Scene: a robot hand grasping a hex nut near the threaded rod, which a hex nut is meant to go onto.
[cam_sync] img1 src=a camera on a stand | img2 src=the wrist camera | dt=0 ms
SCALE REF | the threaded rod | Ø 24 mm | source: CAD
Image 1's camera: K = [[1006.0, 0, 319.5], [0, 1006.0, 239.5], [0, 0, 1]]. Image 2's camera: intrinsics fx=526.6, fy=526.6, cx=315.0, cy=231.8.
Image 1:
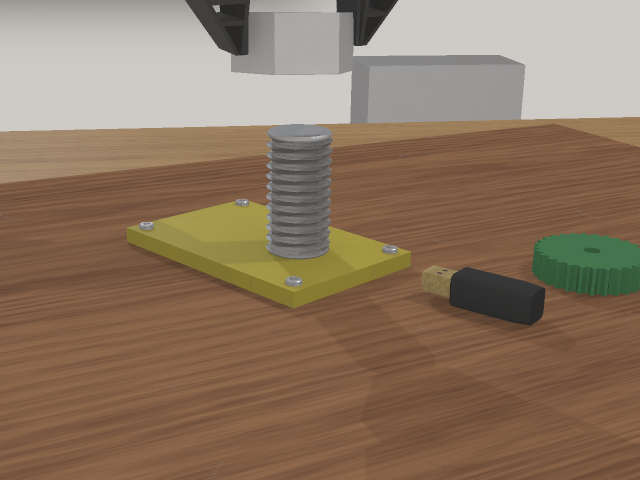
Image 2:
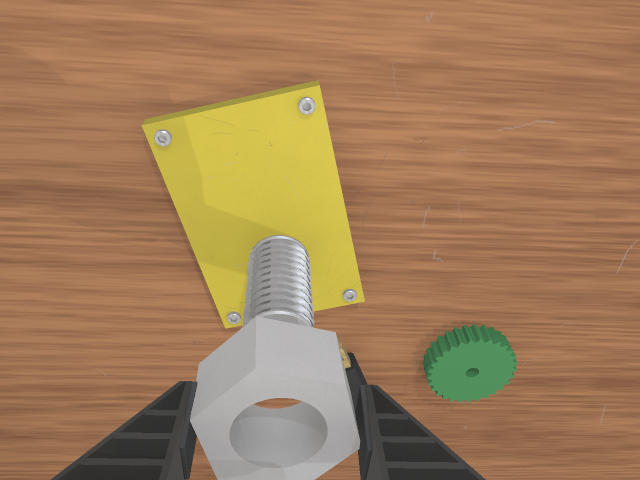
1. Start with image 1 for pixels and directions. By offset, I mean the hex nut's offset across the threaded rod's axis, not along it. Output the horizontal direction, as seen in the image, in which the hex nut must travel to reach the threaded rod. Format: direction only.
right
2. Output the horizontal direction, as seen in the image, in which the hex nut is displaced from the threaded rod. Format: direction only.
left
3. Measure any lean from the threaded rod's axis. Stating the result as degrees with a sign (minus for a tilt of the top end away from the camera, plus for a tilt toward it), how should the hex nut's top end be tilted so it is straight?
+5°
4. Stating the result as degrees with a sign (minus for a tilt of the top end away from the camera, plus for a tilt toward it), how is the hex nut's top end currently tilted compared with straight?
-5°
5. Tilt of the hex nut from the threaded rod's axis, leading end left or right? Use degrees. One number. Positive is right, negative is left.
+1
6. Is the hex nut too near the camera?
No
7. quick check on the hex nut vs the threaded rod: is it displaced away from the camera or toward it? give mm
away from the camera, 4 mm
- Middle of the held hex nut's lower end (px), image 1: (293, 71)
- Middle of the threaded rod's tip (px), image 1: (299, 130)
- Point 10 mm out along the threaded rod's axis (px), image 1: (300, 102)
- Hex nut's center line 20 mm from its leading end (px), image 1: (293, 13)
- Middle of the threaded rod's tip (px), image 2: (278, 339)
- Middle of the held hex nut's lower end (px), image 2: (277, 376)
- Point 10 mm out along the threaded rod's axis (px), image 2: (278, 362)
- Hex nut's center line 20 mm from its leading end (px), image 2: (278, 433)
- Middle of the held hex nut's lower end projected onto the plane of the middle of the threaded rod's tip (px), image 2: (277, 327)
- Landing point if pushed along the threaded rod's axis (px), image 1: (292, 127)
